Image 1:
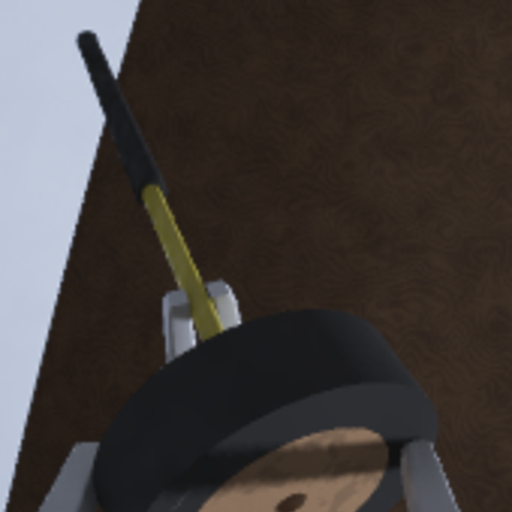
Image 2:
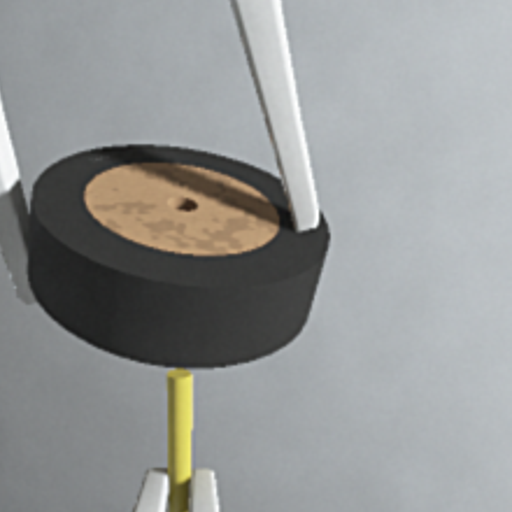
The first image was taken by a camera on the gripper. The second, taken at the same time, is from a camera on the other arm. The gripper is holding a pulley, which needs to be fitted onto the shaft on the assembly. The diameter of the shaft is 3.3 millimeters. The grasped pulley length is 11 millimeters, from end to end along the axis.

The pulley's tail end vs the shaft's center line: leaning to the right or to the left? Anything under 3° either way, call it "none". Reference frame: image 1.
right

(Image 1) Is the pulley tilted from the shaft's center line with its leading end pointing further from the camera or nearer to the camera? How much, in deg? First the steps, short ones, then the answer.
If it were straight, the pulley would be seen about 40° from end-on
It's seen about 58° from end-on
Its tail end leans 58 - 40 = 18° further from the camera, so its leading end points nearer to the camera
Final answer: nearer, 18°

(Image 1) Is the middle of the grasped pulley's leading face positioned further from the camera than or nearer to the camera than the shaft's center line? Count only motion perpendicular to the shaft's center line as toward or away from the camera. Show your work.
Image 1: leading end at (244, 426), shaft at (229, 373)
Image 2: leading end at (169, 281), shaft at (179, 373)
Let g be the gap along the axis, d the offset away from image 1's camera, and s the offset to the right in image 1
s ≈ -0.9 mm
In image 1 it looks 6.1 mm out along the axis: 0.6 g + 0.8 d + 0.01 s = 6.1
In image 2 it looks 11.9 mm out along the axis: 0.92 g - 0.38 d + 0.06 s = 11.9
Solving: g = 12.3 mm, d = -1.6 mm
Final answer: nearer
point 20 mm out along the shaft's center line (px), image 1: (275, 476)
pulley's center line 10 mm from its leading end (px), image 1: (284, 494)
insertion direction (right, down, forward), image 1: [-0.27, -0.41, 0.87]
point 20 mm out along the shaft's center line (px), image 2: (178, 225)
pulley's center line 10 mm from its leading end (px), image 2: (181, 214)
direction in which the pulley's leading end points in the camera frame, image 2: [-0.16, 0.84, 0.52]
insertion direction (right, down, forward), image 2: [0.00, 0.96, 0.27]
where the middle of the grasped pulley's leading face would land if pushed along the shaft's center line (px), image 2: (170, 369)
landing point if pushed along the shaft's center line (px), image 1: (218, 366)

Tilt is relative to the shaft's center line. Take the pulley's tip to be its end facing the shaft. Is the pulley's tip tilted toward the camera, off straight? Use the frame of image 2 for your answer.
No.

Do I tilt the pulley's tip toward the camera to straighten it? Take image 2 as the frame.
Yes.
